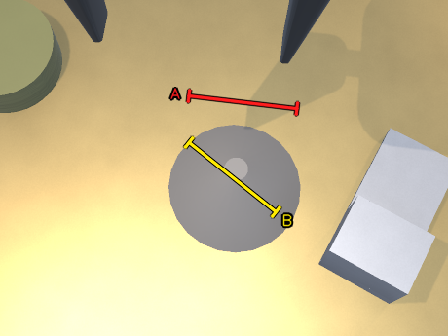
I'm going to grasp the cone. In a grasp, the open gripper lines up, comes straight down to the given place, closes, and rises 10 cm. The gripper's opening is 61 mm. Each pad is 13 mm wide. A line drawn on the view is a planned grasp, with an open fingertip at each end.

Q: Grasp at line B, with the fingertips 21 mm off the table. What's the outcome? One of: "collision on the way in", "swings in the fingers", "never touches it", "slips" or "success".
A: slips
